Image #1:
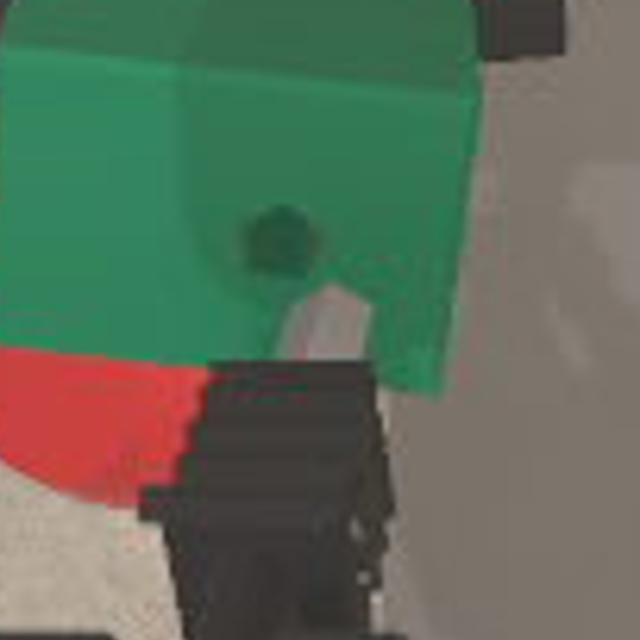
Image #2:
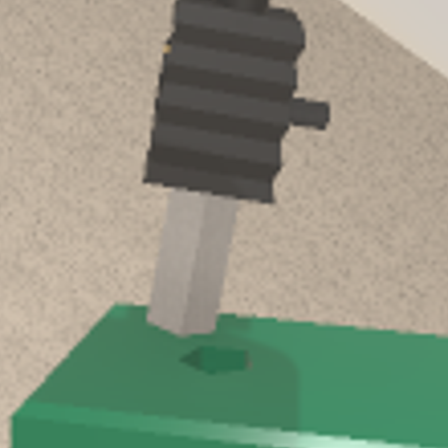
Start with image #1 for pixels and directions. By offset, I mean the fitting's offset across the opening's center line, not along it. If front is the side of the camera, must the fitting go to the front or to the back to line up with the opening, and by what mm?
To the front, 5 mm.
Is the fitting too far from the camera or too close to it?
Too far from the camera, by 5 mm.
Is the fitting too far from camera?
Yes
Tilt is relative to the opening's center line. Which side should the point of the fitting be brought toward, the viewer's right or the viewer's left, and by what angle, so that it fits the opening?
The viewer's left, 8°
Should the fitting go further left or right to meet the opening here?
left
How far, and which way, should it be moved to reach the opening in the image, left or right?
4 mm left
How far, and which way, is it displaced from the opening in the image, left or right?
4 mm right
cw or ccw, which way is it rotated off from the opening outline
ccw
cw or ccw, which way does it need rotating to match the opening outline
cw
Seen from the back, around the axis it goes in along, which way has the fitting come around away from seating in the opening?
Counterclockwise
